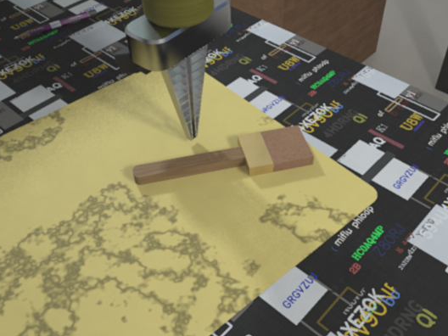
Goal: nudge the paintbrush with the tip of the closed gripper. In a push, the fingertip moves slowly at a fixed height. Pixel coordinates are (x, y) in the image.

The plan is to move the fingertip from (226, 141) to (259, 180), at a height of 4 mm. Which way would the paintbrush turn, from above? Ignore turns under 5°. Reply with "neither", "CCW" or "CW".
CCW
